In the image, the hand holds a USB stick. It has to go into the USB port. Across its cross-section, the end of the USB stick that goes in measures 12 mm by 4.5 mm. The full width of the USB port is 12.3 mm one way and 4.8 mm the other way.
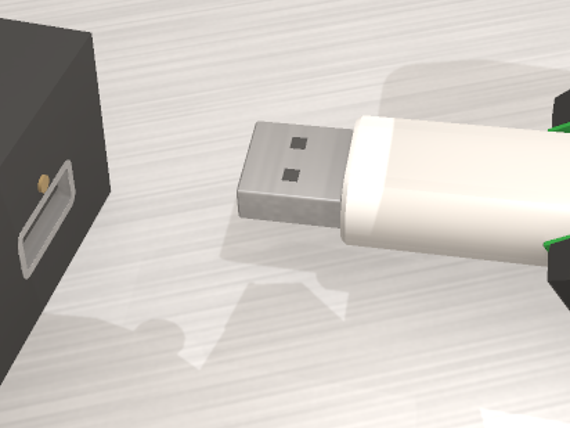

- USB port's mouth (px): x=47, y=218
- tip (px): x=247, y=168
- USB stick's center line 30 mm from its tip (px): x=511, y=194
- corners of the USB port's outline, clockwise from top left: x=66, y=166, x=71, y=197, x=27, y=271, x=21, y=239
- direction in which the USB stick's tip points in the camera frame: [-0.97, -0.08, 0.23]
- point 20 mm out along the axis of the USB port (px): x=216, y=252
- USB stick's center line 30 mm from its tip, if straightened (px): x=508, y=216
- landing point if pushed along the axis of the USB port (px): x=95, y=139
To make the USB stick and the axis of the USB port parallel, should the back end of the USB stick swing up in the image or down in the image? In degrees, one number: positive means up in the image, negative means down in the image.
-5.0
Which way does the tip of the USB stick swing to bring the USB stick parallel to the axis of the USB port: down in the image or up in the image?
up
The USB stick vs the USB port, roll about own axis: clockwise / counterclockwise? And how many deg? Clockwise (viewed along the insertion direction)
counterclockwise, 3.7°
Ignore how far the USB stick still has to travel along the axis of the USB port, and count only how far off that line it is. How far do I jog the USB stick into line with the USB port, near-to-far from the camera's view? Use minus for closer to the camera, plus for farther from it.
-10.1 mm
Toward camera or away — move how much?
10.1 mm toward the camera.
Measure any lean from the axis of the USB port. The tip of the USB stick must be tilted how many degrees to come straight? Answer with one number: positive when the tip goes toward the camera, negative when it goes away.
-2.7°
